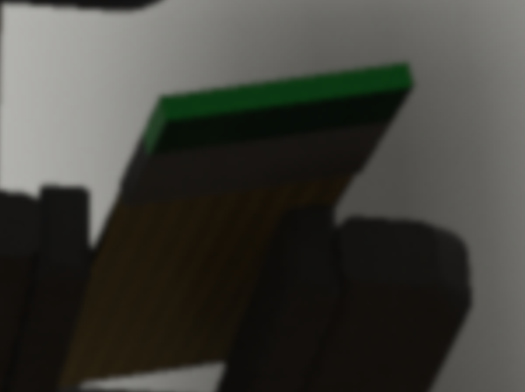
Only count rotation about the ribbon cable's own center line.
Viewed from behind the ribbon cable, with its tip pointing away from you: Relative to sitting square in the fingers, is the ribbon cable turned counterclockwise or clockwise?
Clockwise
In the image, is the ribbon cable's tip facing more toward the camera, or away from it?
Toward
